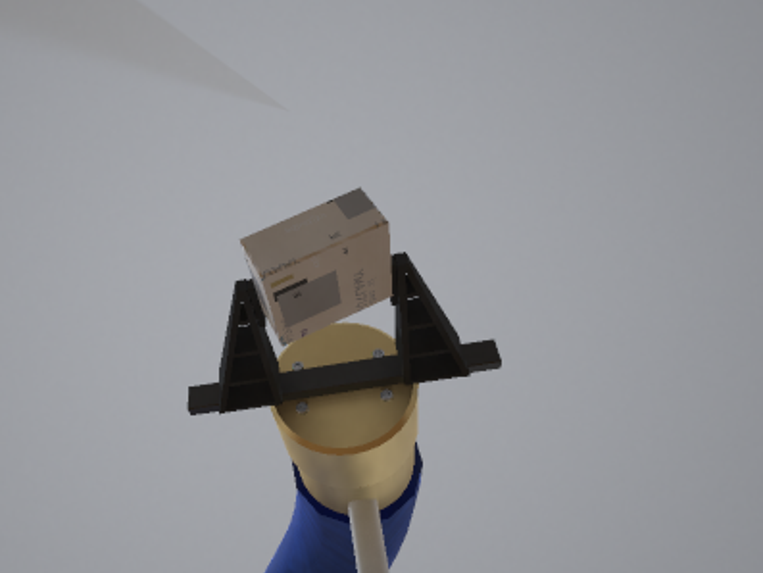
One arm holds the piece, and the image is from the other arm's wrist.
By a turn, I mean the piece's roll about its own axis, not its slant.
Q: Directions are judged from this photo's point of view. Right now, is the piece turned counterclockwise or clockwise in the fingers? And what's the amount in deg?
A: 19° counterclockwise
